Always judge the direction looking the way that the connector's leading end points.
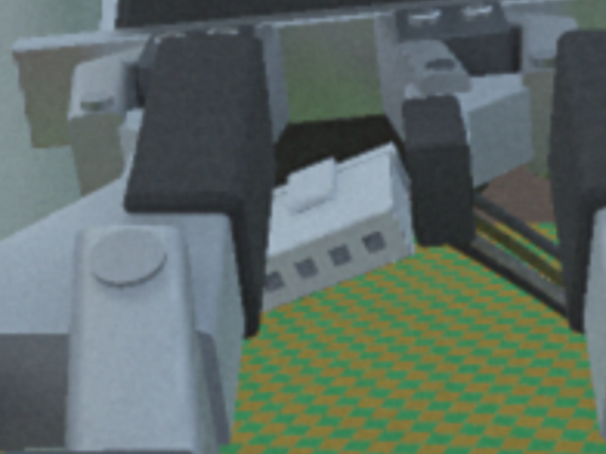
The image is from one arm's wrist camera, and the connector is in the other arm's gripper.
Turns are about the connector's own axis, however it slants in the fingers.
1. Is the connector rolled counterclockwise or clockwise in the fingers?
clockwise
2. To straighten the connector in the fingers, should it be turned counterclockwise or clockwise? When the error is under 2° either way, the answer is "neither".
counterclockwise
